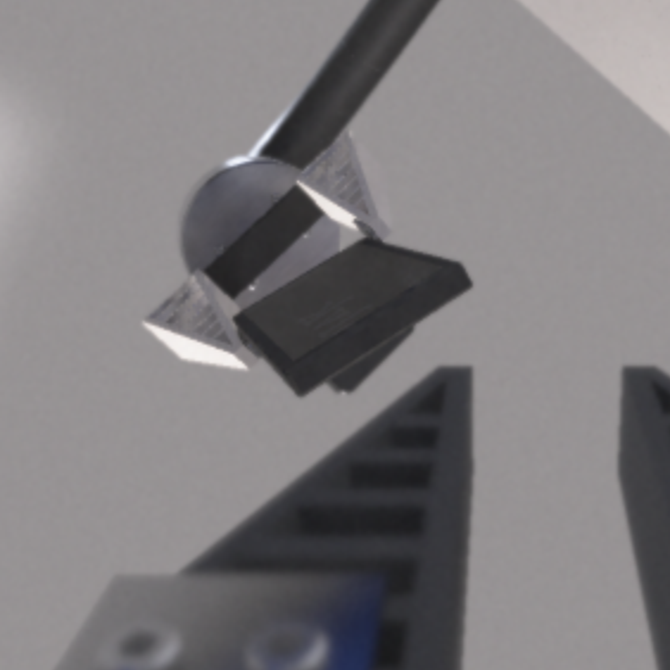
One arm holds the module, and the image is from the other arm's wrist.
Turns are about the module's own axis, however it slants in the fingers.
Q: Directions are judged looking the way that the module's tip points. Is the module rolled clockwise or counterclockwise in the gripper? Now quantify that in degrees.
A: counterclockwise, 13°
